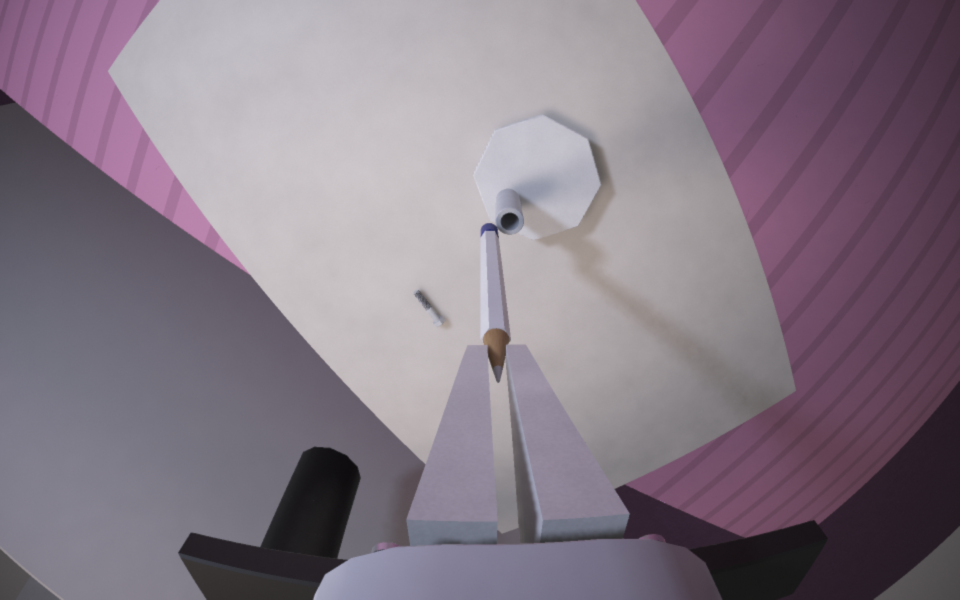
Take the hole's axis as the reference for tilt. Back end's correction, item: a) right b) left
b

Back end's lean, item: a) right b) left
a

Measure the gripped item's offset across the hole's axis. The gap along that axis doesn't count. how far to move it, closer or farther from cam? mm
closer, 5.0 mm

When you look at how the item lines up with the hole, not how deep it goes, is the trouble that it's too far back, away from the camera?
Yes

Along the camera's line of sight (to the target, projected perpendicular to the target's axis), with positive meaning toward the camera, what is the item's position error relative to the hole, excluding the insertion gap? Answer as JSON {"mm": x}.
{"mm": -5.0}

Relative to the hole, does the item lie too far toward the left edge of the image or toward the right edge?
It lies too far toward the left edge.

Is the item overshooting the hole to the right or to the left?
left

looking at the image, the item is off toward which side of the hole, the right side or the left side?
the left side
